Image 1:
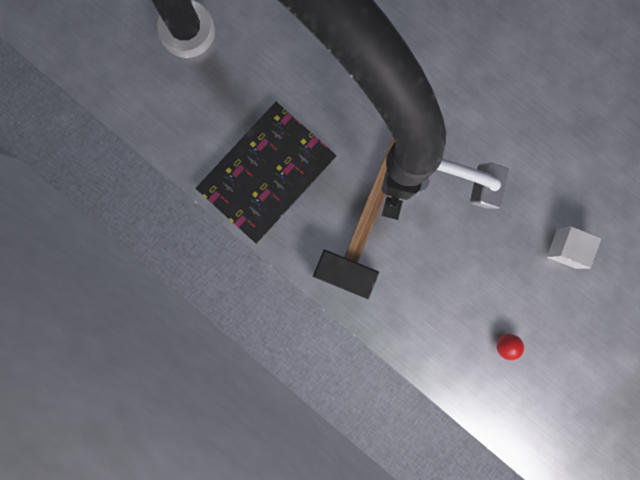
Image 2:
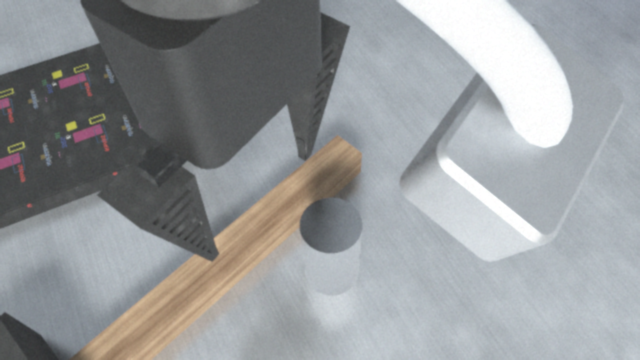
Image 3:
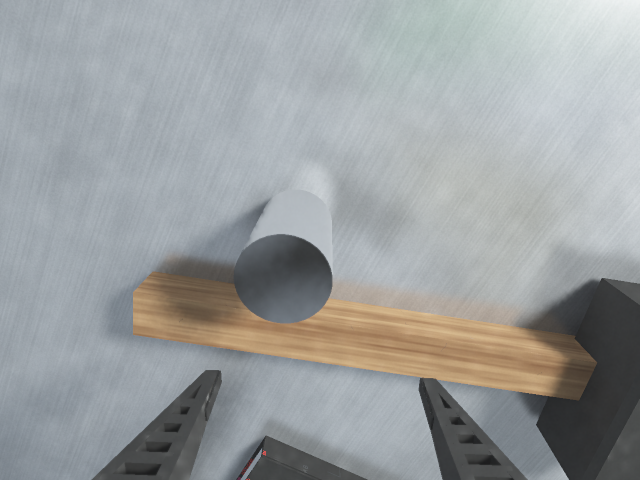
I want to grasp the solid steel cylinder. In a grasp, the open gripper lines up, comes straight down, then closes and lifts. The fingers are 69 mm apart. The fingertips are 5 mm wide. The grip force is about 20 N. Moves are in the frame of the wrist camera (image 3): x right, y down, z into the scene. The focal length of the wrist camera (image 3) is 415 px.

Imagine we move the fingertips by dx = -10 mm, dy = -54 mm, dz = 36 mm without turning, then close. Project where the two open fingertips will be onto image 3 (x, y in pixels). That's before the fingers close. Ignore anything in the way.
(218, 225) and (376, 230)

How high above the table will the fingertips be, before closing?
11 mm

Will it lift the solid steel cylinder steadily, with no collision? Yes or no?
Yes
